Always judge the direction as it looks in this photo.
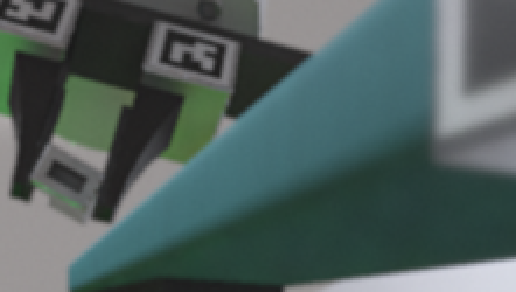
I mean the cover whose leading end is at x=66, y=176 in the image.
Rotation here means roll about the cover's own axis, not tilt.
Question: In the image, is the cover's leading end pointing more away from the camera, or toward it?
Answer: Toward

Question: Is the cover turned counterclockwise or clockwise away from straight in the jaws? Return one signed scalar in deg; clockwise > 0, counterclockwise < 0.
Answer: 13.7

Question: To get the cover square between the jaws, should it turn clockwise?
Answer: No
